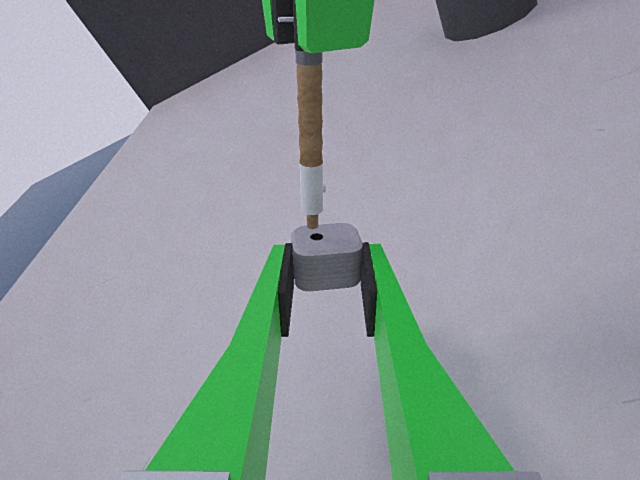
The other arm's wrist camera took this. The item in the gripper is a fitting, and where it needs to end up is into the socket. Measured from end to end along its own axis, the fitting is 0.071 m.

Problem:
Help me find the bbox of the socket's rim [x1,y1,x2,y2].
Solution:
[310, 233, 323, 240]

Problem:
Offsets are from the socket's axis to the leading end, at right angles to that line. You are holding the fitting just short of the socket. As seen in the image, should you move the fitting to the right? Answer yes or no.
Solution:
Yes

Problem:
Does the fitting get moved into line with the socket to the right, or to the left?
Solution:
right

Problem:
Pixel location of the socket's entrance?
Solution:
[316, 236]

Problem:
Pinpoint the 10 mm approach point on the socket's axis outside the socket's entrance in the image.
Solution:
[316, 211]

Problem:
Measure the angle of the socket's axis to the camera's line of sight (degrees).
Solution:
56°

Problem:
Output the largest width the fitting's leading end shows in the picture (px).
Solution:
12 px

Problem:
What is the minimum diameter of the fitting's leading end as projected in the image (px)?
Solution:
6 px

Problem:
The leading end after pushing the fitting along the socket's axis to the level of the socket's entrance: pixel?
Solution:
[312, 238]

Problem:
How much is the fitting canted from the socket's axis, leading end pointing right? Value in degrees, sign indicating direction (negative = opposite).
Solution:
0

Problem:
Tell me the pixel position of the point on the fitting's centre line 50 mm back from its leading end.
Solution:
[309, 65]

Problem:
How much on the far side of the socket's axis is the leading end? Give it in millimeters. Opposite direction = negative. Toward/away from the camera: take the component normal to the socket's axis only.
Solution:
-0.7

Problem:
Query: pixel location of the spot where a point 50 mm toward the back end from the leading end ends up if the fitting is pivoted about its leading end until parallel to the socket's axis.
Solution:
[310, 64]

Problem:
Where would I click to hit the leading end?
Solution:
[312, 226]
